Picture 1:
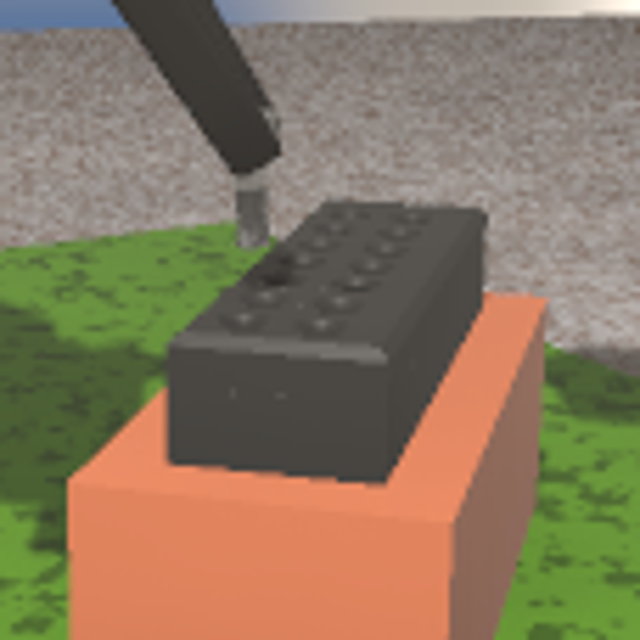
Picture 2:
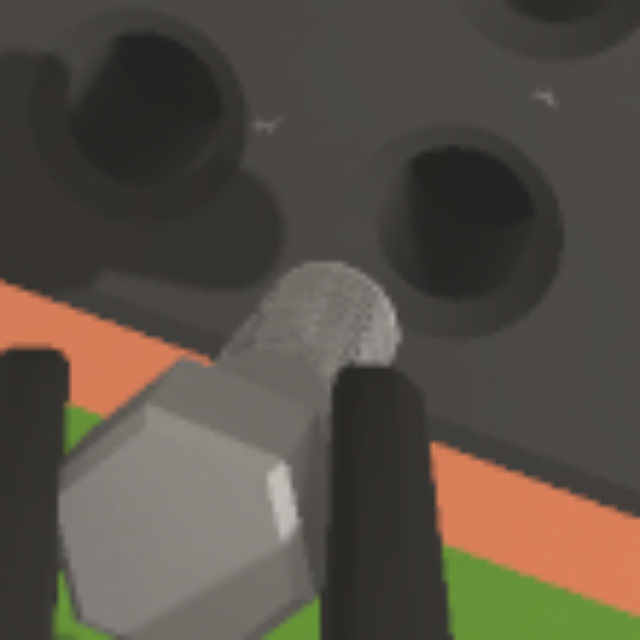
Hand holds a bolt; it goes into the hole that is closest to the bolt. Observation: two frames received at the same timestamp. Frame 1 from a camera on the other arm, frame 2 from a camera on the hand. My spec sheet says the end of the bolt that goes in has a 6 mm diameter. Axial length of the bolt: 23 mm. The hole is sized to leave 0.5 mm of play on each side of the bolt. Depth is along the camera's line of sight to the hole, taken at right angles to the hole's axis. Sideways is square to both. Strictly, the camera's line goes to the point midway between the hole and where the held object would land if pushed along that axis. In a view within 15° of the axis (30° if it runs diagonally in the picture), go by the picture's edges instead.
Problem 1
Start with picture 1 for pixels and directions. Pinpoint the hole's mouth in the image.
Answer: [264, 299]

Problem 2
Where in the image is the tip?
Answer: [253, 246]

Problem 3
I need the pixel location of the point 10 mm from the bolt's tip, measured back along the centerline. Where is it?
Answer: [251, 189]

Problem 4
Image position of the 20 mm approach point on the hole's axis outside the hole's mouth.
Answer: [265, 185]

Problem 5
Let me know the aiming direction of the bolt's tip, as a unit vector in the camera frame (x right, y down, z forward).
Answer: [0.05, 0.98, 0.22]

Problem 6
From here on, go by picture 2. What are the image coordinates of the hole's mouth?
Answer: [451, 232]

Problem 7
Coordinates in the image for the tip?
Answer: [331, 326]

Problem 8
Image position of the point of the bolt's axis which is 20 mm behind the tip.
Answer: [198, 513]

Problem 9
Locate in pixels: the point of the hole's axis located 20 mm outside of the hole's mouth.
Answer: [384, 382]

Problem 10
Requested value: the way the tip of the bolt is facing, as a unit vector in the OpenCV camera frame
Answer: [0.28, -0.34, 0.90]

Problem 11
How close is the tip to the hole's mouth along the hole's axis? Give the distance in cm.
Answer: 0.85 cm

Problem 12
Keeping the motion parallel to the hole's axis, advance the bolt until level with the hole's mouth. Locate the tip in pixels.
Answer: [362, 265]

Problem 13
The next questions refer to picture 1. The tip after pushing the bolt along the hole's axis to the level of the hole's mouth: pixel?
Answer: [253, 293]

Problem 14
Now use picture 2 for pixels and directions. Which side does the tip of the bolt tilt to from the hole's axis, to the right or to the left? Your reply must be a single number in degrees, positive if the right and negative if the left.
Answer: 3.6

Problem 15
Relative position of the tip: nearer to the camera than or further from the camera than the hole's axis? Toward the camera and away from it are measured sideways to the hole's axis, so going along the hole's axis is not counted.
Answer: Further

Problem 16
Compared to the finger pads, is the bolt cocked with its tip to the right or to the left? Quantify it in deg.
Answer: Right, 14.7 degrees

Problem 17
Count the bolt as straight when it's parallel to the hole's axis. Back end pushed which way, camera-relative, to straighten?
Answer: Toward the camera.

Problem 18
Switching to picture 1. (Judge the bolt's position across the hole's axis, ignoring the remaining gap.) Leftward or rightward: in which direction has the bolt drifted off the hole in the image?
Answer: Leftward

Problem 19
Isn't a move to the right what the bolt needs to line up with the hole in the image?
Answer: Yes

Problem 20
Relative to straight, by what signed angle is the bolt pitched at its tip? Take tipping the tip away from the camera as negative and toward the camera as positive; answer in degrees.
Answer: +4.9°

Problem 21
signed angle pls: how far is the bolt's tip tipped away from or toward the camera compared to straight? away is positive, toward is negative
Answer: -4.9°

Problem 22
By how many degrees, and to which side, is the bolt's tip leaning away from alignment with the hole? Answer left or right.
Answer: 3.0 degrees, right

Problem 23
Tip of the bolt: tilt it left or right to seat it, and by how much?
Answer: Left by 3.0°
